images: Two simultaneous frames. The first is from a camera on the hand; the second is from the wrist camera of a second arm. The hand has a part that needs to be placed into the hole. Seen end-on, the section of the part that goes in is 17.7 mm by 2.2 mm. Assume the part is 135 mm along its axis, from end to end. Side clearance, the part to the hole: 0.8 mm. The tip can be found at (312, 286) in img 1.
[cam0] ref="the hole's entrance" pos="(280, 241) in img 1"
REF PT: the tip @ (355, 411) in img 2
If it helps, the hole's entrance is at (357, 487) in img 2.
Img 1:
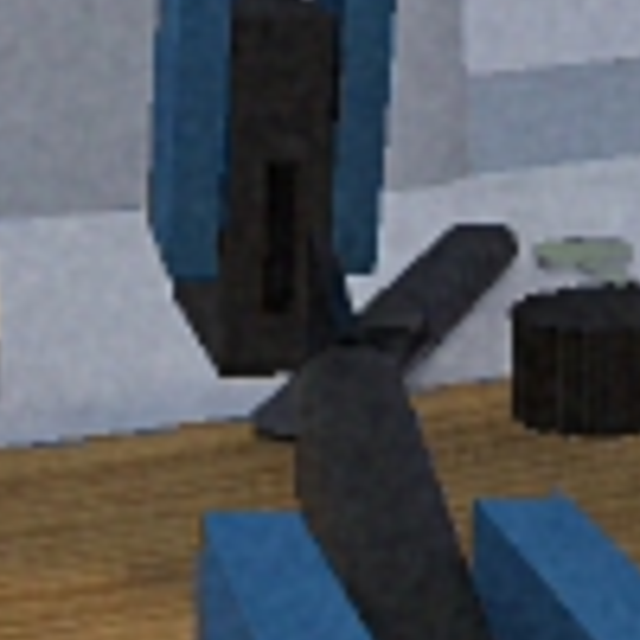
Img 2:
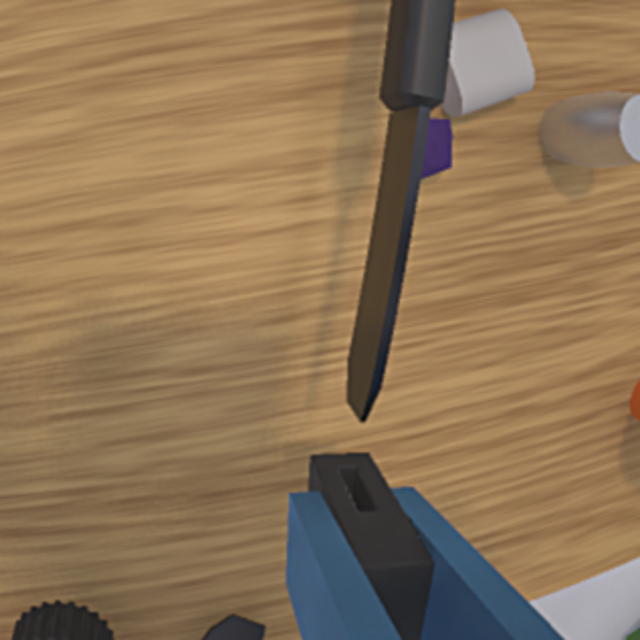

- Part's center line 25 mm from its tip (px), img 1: (325, 340)
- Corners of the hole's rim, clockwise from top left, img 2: (338, 466), (355, 466), (378, 509), (359, 510)
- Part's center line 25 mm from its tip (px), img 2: (380, 284)
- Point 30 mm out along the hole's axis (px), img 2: (368, 340)
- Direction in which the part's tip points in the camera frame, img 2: [-0.14, 0.98, 0.15]
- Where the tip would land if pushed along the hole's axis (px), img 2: (349, 482)
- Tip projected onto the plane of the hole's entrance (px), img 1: (288, 259)

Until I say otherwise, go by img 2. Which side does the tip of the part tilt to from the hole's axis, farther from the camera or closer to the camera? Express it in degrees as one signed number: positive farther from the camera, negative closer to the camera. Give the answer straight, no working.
-2

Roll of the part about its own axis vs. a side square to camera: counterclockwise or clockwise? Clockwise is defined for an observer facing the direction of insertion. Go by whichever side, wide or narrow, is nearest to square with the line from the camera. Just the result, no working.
Counterclockwise

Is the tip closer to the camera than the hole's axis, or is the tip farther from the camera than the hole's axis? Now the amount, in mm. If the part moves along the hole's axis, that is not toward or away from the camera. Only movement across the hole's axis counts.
1.8 mm farther
